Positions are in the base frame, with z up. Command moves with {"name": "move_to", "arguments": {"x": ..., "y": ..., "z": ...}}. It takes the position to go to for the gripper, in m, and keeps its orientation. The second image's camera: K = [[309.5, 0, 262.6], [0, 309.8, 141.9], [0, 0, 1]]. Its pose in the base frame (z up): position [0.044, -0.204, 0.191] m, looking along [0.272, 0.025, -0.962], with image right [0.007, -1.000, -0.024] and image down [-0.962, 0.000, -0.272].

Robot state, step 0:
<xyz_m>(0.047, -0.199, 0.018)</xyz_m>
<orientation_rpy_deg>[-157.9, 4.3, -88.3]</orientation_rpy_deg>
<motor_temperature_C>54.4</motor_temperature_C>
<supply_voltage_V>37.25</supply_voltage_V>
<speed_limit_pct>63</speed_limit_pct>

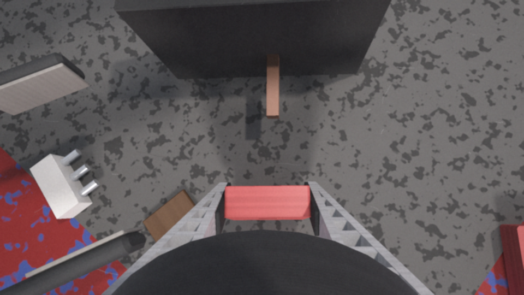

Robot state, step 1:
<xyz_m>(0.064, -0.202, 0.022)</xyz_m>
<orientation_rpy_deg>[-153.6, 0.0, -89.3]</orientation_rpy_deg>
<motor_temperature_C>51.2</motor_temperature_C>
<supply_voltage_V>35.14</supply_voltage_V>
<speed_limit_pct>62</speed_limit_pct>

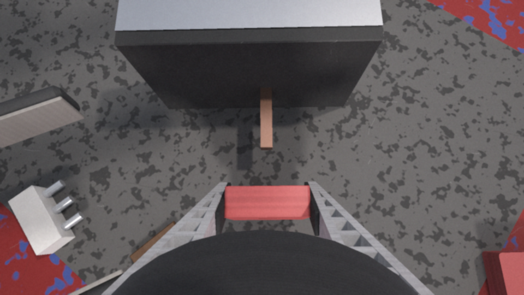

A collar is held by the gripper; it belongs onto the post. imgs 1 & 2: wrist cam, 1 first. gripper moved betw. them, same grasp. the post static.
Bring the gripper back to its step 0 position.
{"name": "move_to", "arguments": {"x": 0.047, "y": -0.199, "z": 0.018}}
